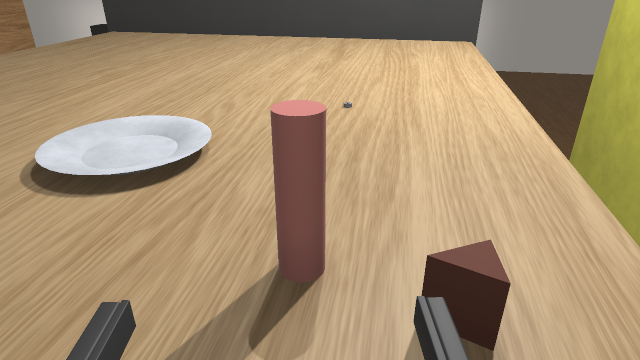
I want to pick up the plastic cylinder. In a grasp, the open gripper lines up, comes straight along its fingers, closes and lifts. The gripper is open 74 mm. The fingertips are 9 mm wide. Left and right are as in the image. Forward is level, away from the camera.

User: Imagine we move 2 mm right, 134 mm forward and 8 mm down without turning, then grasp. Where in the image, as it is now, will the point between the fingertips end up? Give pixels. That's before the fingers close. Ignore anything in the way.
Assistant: (301, 146)

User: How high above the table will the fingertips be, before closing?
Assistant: 72 mm

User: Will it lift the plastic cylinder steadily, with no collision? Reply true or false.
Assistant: true

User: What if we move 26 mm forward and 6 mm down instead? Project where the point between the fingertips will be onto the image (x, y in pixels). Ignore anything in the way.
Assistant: (283, 267)
